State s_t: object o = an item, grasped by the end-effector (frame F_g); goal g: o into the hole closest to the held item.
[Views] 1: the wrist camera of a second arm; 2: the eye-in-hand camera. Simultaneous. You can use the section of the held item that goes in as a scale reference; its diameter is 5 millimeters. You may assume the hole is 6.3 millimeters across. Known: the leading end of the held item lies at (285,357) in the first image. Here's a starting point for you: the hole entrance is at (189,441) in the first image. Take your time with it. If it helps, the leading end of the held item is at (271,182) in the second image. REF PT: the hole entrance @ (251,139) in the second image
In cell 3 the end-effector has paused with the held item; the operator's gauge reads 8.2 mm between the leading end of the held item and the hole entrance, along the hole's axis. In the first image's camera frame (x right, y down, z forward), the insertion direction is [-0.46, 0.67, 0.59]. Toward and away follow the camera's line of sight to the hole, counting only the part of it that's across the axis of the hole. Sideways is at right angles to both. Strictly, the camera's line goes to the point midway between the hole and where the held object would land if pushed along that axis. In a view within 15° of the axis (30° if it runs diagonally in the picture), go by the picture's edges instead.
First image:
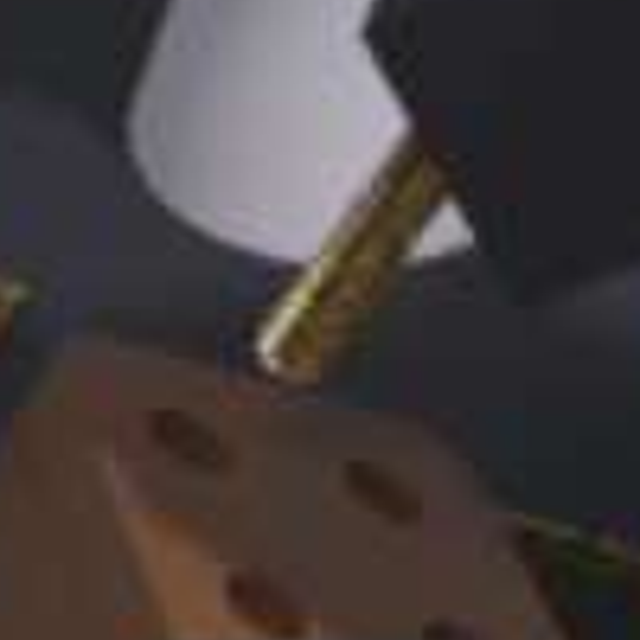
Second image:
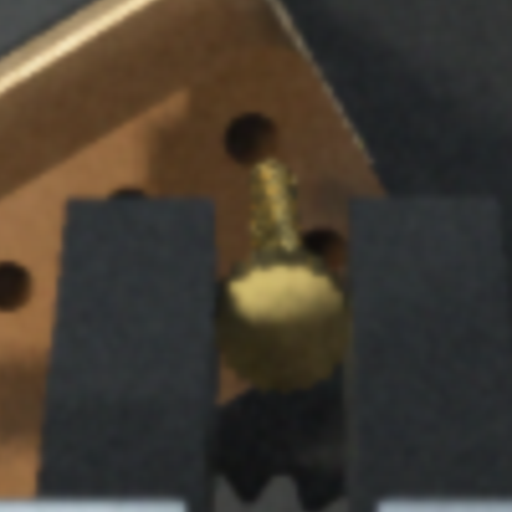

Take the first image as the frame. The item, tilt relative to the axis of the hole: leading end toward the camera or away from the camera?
away

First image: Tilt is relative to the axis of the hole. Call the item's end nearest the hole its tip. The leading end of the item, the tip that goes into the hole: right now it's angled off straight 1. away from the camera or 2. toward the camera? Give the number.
1

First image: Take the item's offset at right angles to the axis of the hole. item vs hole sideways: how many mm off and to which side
2.1 mm, right

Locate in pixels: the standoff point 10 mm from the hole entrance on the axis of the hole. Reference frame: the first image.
(268,326)

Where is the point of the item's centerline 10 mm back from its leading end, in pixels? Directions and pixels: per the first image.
(366,247)

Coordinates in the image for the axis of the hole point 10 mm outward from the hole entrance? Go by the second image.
(264,168)

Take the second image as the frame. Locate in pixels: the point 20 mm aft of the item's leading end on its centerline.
(276,252)

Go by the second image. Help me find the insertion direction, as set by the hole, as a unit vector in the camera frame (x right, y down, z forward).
[-0.15, -0.40, 0.91]

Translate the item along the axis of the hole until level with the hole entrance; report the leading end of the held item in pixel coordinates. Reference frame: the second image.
(261,158)

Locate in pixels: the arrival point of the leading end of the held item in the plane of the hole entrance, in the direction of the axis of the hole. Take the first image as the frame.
(221,451)
